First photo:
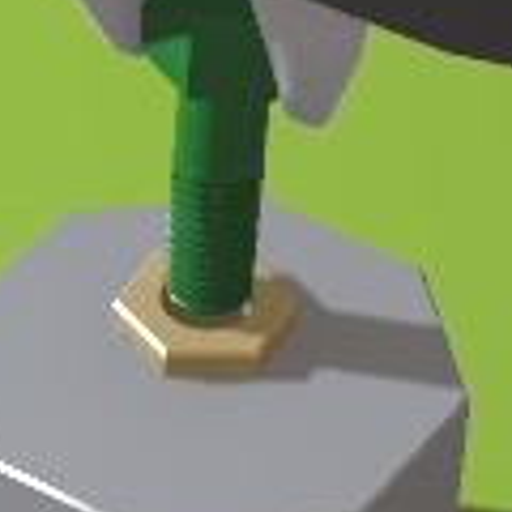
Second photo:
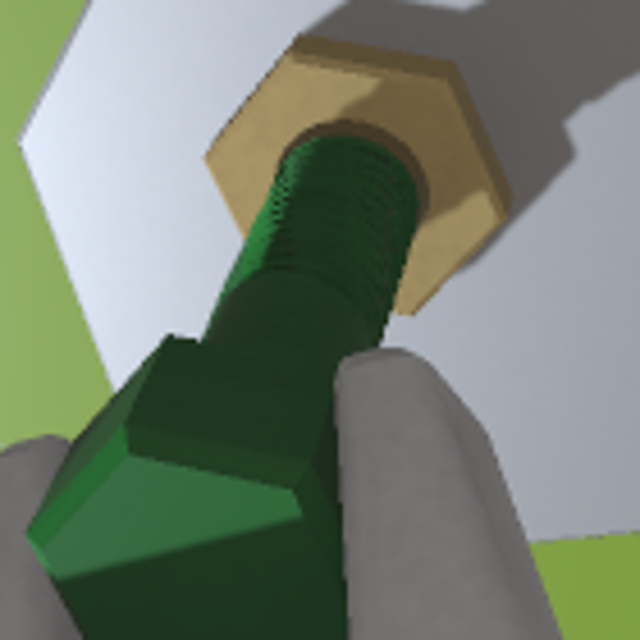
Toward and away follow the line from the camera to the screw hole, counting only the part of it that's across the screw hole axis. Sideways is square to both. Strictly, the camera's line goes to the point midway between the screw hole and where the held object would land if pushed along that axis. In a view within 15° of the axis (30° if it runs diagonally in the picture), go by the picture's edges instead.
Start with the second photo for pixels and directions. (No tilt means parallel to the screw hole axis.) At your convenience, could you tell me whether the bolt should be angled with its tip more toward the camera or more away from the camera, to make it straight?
Toward
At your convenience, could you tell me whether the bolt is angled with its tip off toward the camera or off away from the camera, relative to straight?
Away
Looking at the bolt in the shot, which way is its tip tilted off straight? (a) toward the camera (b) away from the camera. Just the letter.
b
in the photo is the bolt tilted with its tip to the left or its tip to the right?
left
